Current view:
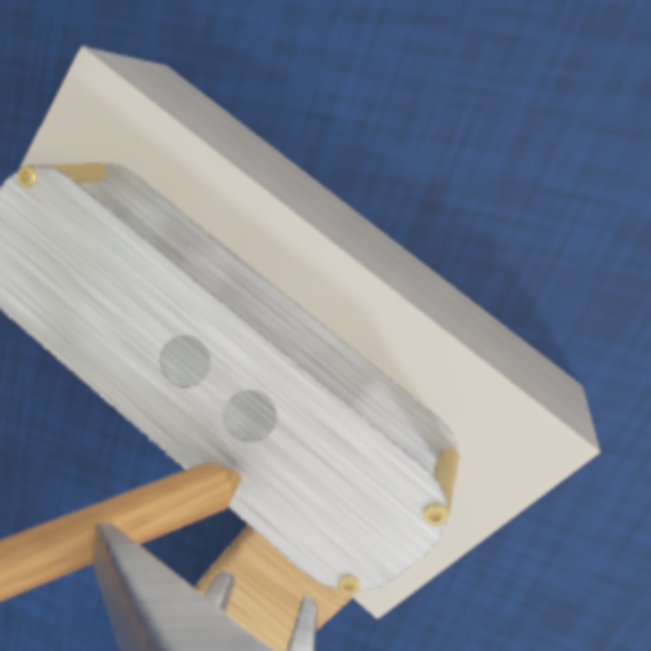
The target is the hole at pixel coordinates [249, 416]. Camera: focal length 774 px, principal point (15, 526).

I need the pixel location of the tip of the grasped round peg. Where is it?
(237, 476)

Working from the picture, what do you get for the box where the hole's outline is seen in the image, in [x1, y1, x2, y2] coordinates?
[222, 389, 277, 441]

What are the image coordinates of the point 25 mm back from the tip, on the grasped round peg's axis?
(149, 511)

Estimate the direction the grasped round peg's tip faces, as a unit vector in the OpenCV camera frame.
[0.88, -0.33, 0.35]

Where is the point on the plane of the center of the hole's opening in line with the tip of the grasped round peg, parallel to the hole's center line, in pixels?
(241, 472)

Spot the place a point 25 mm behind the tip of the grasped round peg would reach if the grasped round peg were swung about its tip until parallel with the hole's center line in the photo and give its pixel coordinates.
(203, 517)

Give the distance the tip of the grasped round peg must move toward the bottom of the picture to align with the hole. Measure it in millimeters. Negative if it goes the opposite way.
-13.8

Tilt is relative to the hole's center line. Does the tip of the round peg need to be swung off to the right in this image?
No.

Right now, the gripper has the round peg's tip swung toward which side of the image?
Right

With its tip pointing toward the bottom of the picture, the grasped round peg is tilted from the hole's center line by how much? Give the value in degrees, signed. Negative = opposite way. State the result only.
-8

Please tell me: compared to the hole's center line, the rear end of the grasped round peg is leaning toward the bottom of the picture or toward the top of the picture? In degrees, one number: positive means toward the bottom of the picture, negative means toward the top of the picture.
8

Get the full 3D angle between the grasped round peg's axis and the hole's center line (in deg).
33
